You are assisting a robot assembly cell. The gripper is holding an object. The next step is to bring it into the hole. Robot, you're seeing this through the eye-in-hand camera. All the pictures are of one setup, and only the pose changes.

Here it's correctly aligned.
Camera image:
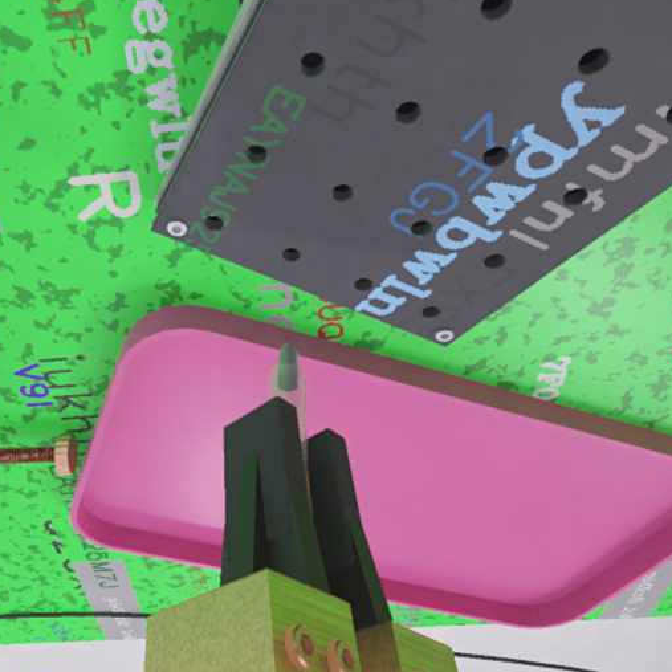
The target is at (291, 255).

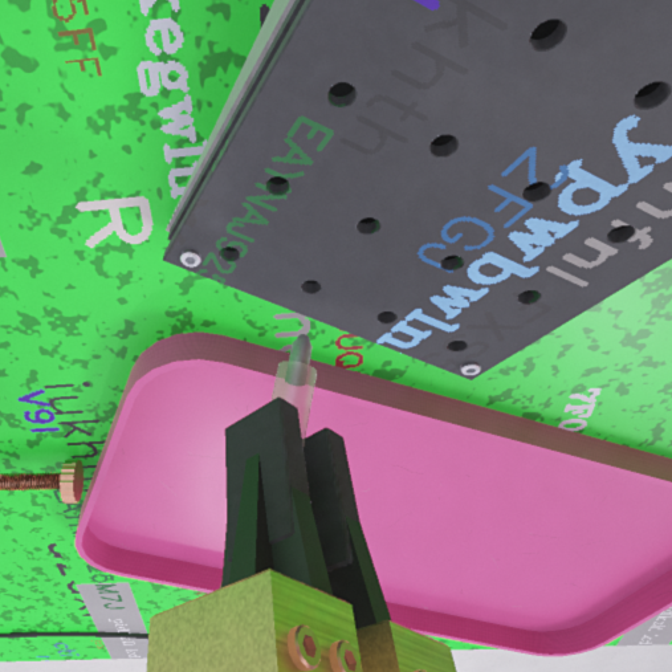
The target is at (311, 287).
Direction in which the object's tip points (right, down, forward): [0.25, -0.86, 0.44]

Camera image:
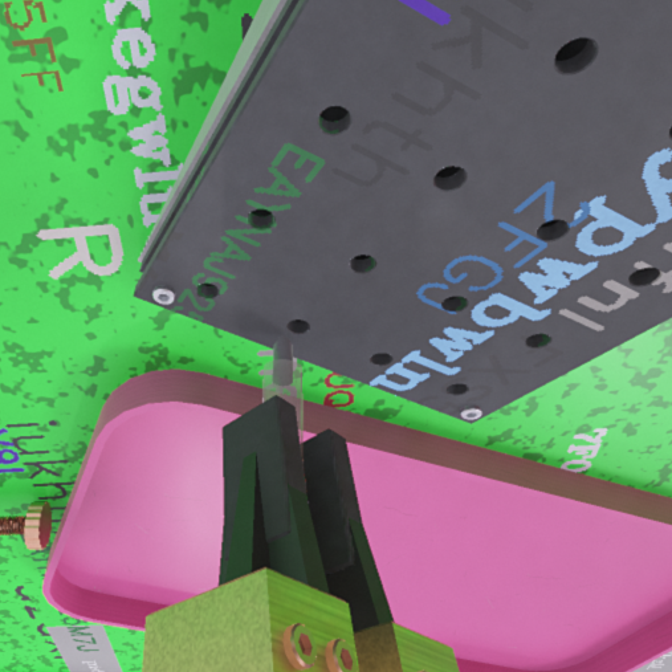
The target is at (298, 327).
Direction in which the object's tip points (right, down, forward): [0.09, -0.81, 0.58]

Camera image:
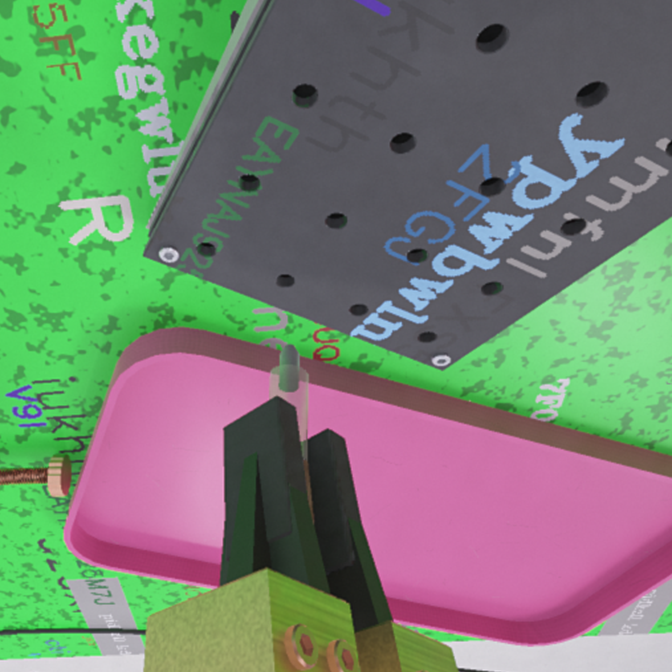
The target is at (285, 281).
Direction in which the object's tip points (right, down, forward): [0.12, -0.75, 0.65]

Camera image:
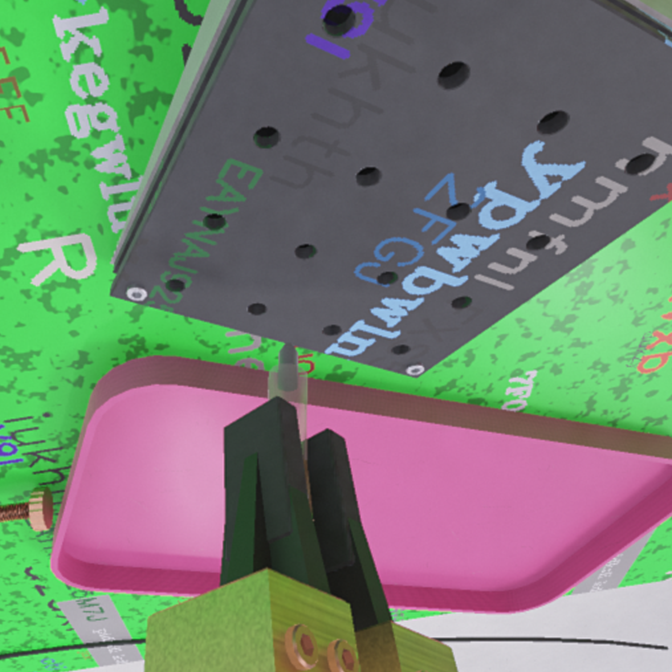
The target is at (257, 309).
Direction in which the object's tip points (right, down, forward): [0.12, -0.76, 0.64]

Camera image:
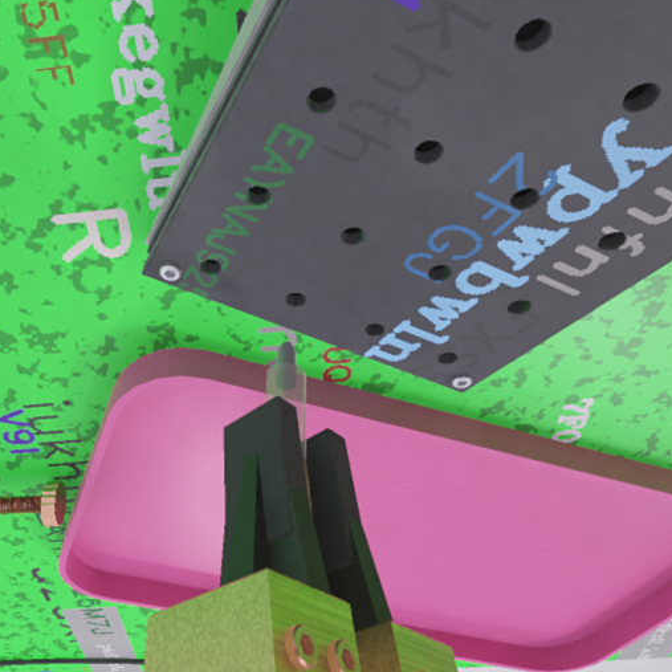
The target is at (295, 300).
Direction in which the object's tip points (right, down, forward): [0.10, -0.76, 0.64]

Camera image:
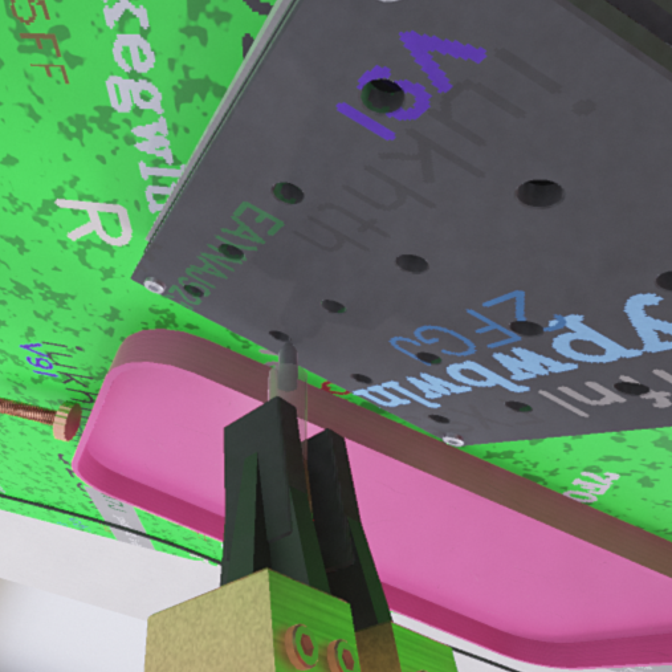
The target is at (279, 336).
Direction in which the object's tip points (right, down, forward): [0.12, -0.76, 0.64]

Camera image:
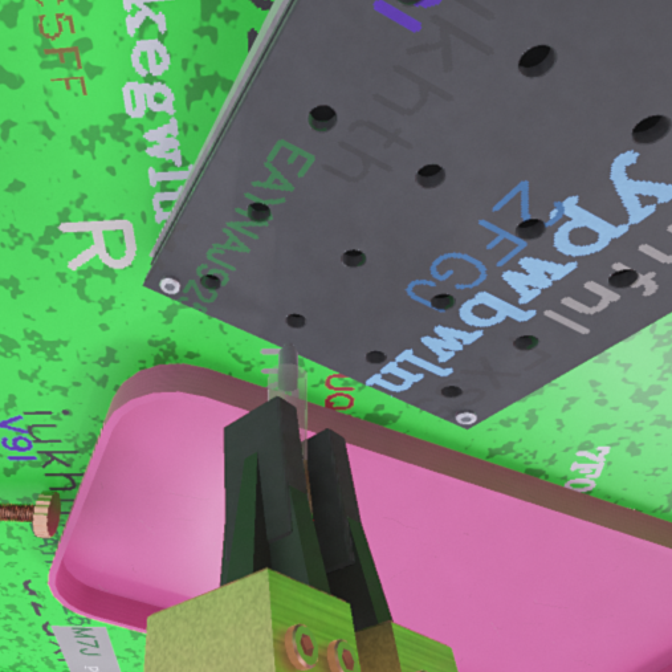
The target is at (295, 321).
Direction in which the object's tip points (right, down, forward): [0.12, -0.76, 0.64]
